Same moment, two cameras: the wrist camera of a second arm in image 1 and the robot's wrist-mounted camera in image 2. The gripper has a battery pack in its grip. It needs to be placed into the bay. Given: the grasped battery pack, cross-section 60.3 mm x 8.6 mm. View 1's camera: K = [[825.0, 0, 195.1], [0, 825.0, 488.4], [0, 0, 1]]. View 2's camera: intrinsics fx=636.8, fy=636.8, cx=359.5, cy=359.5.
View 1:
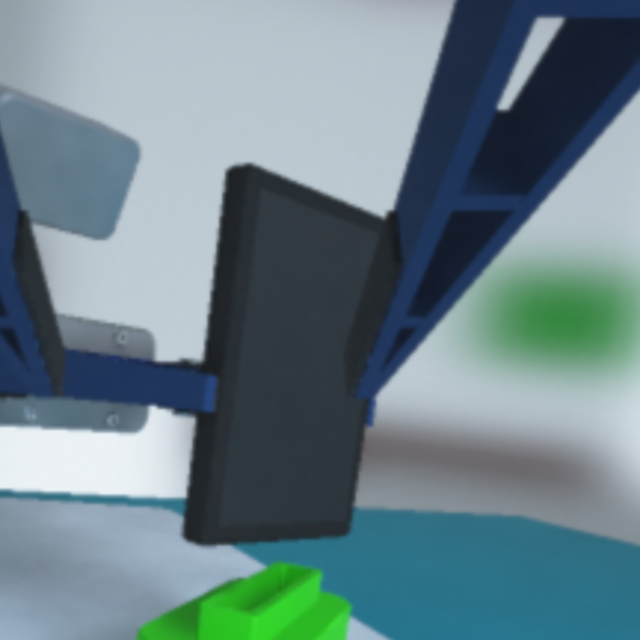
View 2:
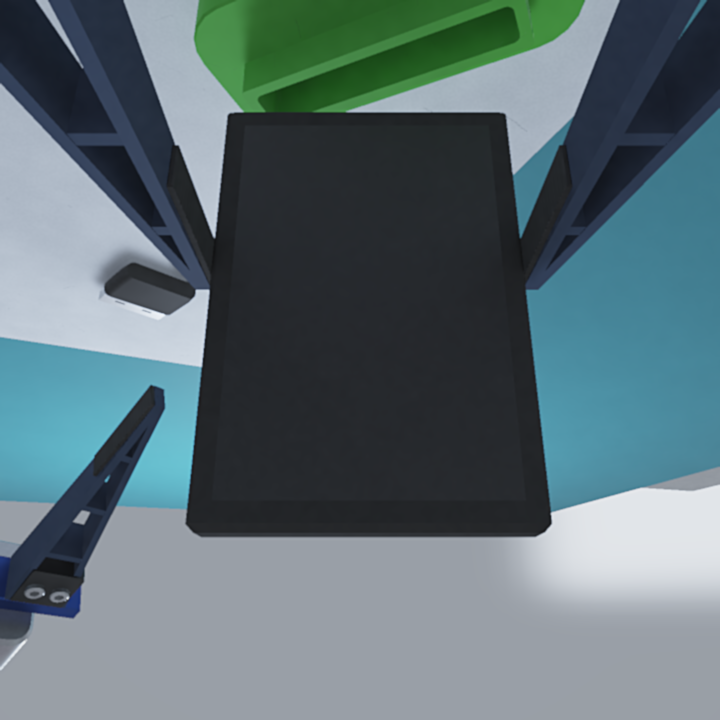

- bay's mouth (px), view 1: (268, 584)
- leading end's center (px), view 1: (272, 538)
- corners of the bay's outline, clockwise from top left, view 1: (212, 603), (283, 563), (313, 569), (250, 612)
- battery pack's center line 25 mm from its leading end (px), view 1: (284, 445)
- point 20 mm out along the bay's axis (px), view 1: (278, 512)
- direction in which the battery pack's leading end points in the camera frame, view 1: [-0.12, 0.98, 0.13]
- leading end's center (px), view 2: (366, 122)
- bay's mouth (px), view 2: (381, 70)
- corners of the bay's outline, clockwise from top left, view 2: (254, 97), (512, 4), (521, 40), (275, 124)
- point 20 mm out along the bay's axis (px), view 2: (382, 140)
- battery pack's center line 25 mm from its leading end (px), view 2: (367, 216)
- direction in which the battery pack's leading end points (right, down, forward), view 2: [0.00, -0.92, 0.38]
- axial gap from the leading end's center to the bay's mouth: 13.3 mm
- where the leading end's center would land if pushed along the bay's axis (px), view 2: (366, 76)
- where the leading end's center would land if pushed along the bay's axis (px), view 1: (265, 587)
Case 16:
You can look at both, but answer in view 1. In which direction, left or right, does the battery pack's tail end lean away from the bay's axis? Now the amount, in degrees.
0°
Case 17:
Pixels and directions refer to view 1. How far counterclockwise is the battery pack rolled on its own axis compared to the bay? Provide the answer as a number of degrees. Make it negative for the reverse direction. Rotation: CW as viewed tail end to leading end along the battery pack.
-24
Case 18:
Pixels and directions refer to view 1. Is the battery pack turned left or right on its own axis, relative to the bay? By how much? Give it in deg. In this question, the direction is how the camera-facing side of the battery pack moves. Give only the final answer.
24° left
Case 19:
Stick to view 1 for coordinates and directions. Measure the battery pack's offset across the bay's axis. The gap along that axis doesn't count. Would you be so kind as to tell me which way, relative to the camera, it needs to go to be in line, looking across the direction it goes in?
Away from the camera
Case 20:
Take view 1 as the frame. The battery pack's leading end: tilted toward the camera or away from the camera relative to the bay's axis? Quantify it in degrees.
0°
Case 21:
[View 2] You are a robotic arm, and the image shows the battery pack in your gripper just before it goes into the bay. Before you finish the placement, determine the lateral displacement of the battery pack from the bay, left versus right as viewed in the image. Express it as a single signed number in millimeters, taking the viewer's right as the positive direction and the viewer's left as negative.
-3.4 mm
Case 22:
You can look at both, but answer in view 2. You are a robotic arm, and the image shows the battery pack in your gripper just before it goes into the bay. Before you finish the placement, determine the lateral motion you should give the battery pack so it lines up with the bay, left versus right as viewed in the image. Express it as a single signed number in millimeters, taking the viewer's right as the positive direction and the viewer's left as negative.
+3.4 mm
